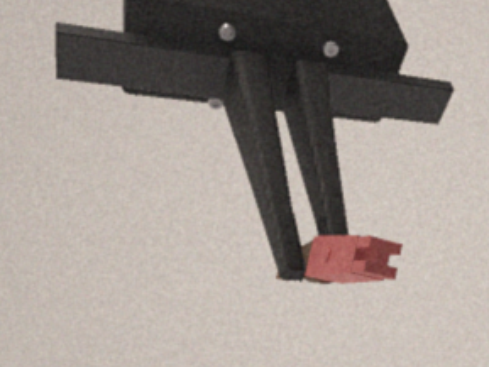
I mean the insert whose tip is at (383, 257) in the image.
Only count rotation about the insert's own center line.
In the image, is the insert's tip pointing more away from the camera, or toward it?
toward
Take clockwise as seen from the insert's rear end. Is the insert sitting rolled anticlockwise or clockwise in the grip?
anticlockwise
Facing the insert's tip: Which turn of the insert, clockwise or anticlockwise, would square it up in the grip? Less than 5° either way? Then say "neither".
anticlockwise
